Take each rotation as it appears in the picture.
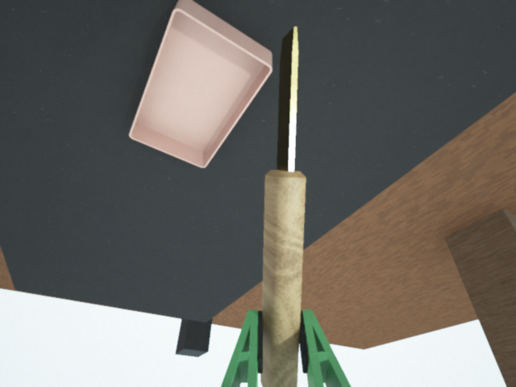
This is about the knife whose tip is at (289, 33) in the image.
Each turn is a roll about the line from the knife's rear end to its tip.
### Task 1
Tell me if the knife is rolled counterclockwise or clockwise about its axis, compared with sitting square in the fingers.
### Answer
Clockwise

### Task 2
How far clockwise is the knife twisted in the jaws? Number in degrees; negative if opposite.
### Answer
17
